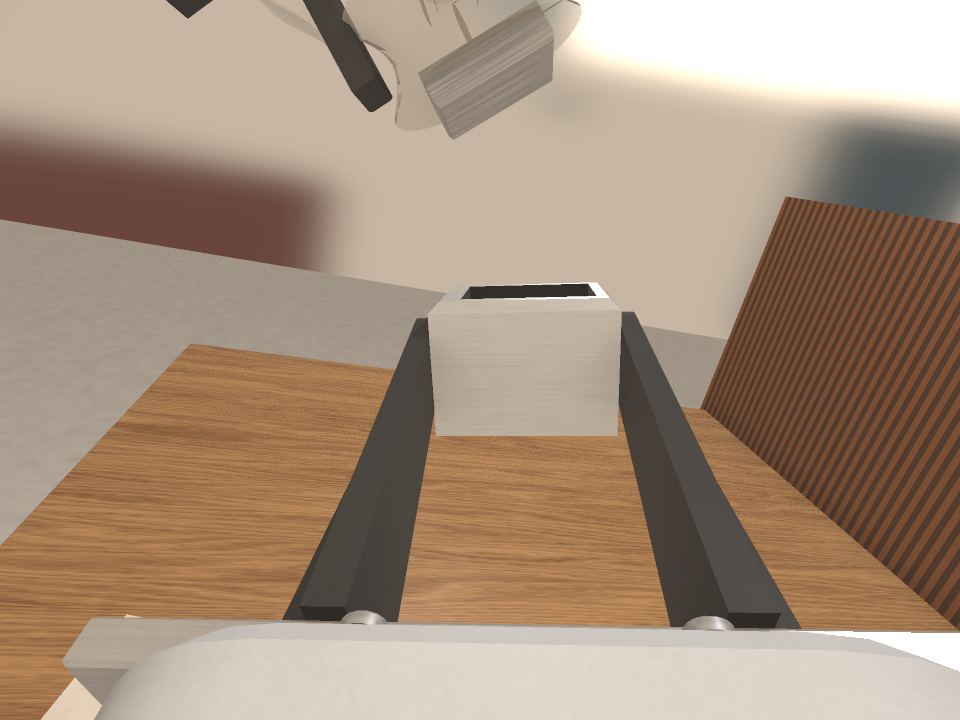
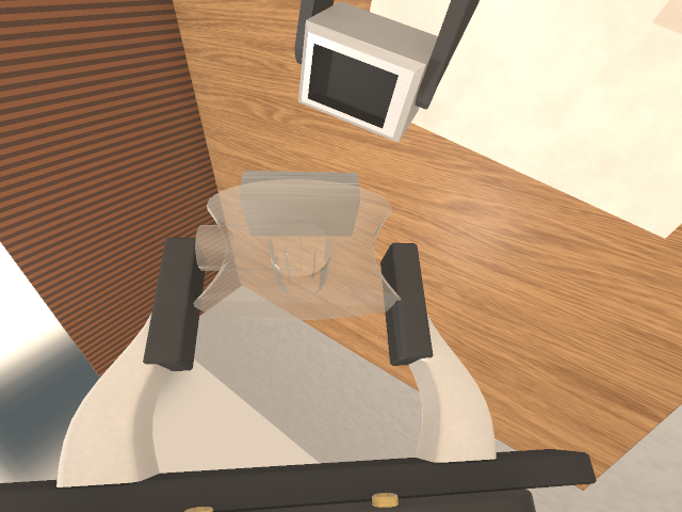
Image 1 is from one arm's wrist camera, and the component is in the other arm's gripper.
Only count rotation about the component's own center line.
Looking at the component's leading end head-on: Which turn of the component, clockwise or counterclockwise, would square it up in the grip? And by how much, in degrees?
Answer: Counterclockwise, 3°
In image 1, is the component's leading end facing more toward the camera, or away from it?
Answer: Toward
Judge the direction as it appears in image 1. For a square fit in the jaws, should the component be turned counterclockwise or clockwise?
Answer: Counterclockwise
